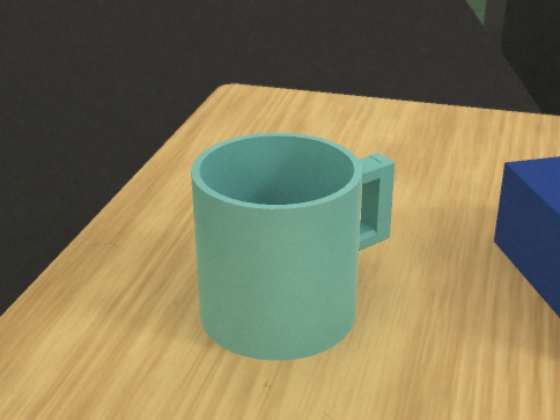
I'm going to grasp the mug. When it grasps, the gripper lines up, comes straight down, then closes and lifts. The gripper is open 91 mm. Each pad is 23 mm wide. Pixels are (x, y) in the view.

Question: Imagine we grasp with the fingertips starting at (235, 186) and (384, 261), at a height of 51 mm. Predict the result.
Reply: A finger hits the mug on the way in.
